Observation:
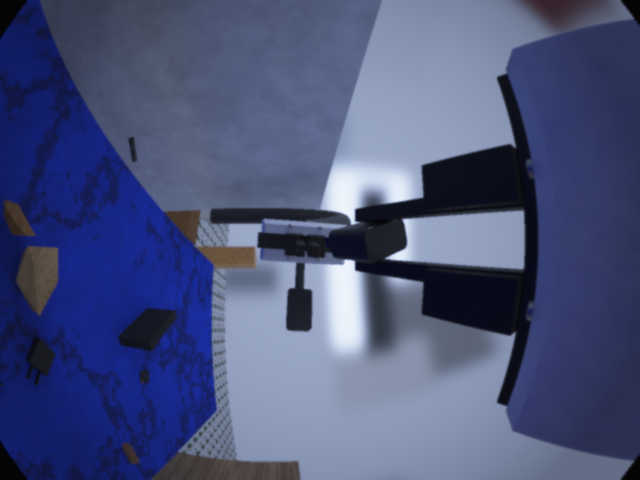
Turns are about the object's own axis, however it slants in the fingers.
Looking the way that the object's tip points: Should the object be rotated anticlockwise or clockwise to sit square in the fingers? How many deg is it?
14° clockwise

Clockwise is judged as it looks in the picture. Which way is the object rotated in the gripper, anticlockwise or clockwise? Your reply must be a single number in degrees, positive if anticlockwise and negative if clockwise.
14

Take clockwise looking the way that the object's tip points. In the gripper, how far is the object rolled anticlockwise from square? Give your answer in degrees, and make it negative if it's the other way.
14
